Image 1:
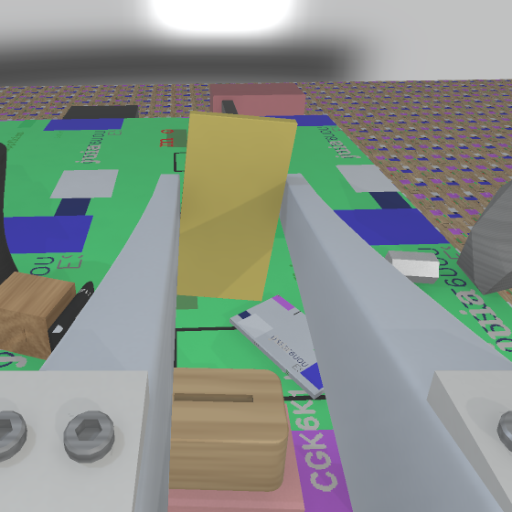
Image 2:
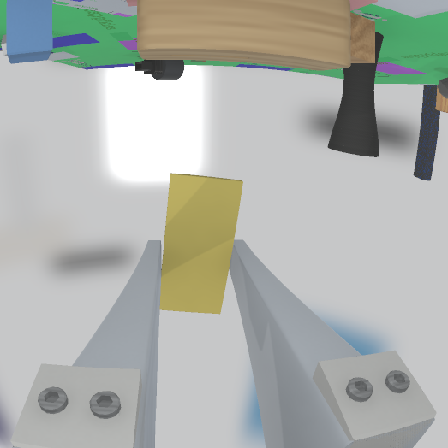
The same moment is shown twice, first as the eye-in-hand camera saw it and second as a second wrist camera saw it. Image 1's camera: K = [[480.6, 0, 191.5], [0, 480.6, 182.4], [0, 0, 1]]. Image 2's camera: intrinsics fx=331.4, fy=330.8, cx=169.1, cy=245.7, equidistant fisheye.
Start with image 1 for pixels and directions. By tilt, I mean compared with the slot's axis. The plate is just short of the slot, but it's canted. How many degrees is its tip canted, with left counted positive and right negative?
+6°
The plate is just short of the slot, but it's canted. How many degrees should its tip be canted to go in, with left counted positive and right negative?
-6°
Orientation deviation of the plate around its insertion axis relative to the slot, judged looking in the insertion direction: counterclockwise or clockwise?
counterclockwise
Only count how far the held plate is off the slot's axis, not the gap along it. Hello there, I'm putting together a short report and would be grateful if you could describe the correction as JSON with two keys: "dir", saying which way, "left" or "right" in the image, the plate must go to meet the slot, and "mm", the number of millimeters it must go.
{"dir": "left", "mm": 1}
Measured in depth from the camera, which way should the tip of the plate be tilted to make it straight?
Toward the camera
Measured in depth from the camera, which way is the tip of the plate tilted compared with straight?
Away from the camera
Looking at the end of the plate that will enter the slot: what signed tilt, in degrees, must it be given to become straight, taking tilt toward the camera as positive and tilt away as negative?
2°
